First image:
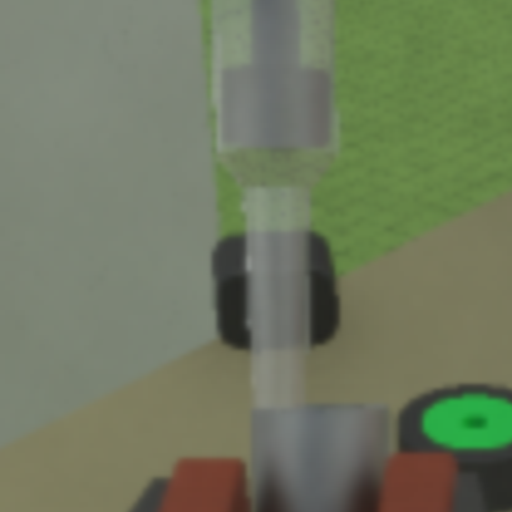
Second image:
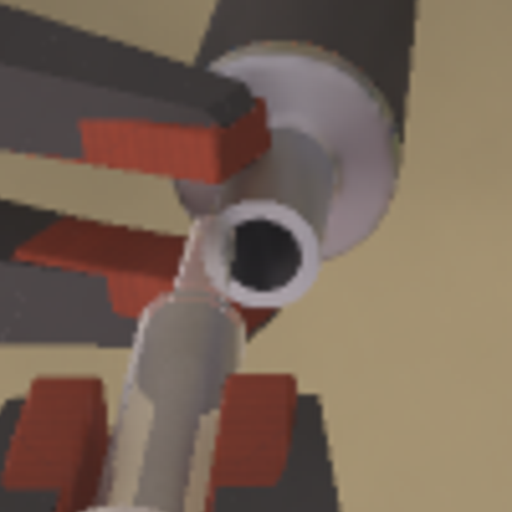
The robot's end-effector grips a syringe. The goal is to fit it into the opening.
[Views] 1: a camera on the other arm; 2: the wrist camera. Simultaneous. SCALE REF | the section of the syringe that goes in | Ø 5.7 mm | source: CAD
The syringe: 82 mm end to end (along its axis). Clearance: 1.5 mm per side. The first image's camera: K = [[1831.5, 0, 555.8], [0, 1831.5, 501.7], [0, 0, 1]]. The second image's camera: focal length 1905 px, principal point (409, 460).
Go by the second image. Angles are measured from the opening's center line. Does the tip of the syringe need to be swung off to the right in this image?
Yes.
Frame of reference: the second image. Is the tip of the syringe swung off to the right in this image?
No.
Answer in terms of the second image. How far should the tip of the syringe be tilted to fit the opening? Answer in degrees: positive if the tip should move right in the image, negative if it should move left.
+2°
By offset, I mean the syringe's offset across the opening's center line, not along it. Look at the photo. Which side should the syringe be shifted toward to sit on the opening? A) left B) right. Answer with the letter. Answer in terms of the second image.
B
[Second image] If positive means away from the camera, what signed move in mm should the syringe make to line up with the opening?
+1.1 mm
